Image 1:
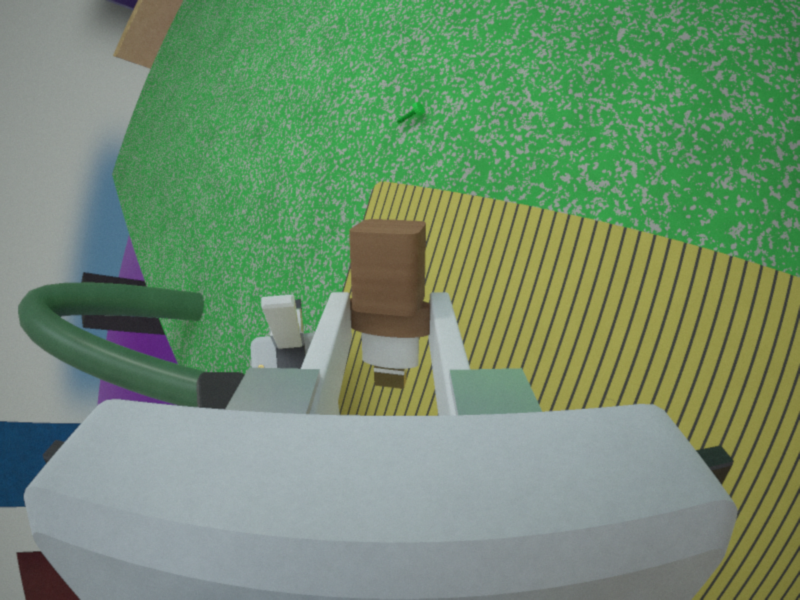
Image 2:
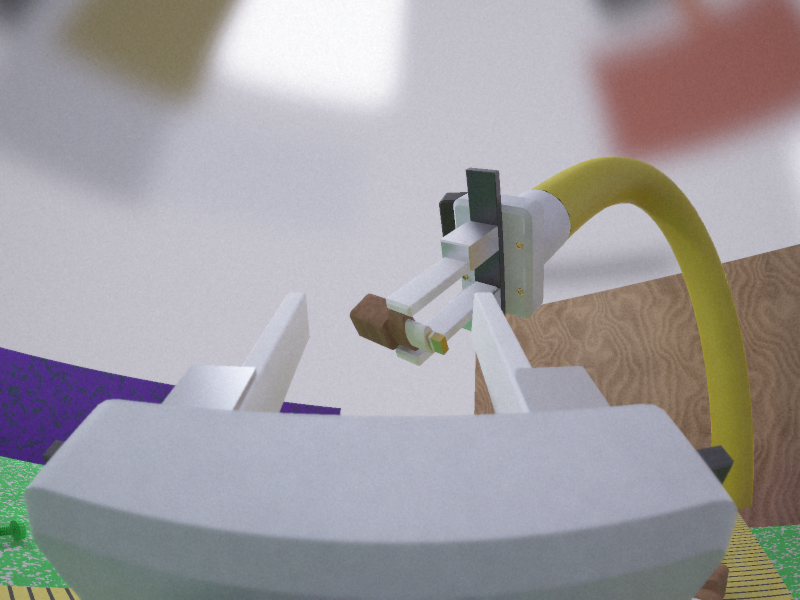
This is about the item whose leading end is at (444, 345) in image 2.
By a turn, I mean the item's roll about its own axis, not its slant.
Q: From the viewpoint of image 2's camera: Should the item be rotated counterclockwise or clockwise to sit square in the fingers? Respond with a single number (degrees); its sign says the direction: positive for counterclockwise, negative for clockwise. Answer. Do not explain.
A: -13

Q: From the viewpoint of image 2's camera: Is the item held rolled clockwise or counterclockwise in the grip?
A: Counterclockwise

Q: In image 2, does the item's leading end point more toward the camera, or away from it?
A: Toward
